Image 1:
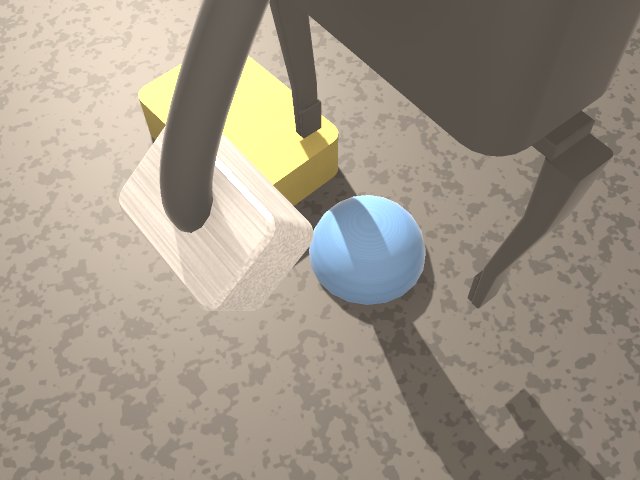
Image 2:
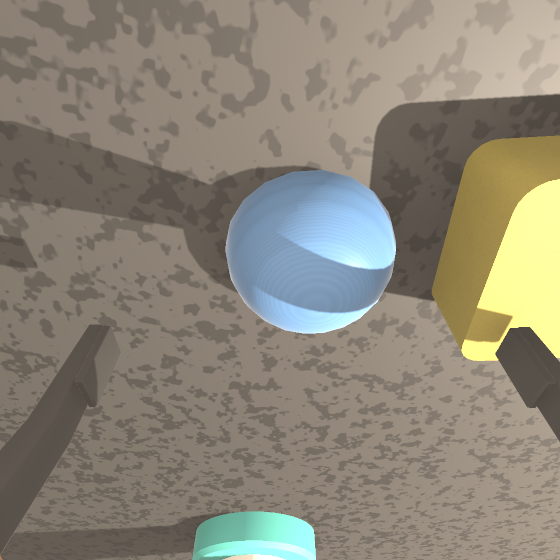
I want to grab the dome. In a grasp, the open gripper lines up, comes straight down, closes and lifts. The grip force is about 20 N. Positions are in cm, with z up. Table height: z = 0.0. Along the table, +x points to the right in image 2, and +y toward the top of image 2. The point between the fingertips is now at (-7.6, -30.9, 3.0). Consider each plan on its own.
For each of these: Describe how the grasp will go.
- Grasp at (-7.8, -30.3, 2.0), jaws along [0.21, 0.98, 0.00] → It slips out of the fingers as they lift.
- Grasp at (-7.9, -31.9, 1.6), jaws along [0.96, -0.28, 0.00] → It slips out as the fingers close.
